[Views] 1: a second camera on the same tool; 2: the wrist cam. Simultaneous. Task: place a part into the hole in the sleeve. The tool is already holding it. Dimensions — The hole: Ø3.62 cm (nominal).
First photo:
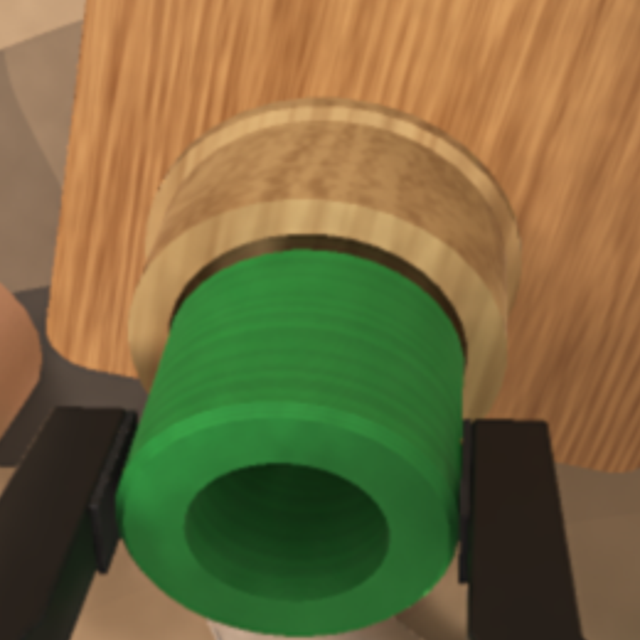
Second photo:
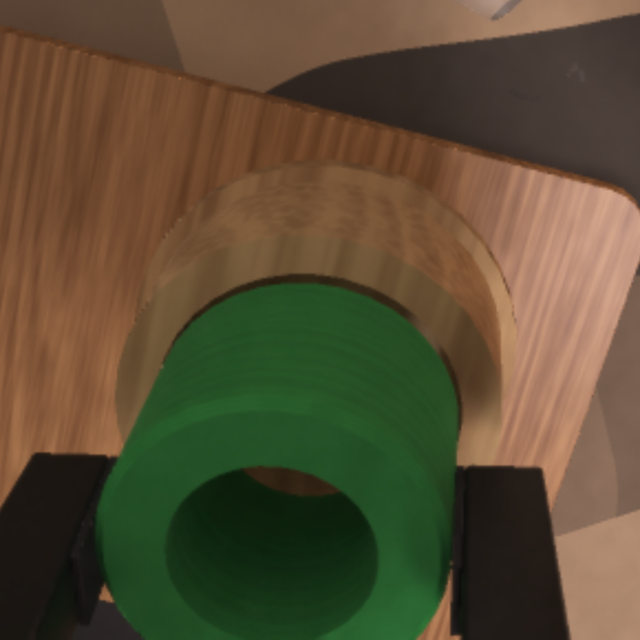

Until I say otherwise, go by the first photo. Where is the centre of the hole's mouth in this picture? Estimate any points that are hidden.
(318, 352)
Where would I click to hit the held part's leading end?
(316, 367)
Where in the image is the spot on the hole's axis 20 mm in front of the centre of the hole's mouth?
(294, 483)
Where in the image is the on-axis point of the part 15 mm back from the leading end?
(299, 464)
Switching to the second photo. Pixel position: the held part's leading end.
(306, 419)
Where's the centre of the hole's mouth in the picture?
(309, 412)
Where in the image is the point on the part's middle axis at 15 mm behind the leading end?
(286, 499)
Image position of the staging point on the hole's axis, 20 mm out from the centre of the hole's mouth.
(283, 518)
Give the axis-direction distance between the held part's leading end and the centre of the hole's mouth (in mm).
2
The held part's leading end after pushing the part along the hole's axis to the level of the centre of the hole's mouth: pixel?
(309, 409)
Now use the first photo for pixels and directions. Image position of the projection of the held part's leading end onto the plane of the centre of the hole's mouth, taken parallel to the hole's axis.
(318, 354)
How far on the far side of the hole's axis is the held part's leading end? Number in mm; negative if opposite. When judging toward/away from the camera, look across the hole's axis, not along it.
0
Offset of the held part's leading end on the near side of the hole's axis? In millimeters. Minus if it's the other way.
0
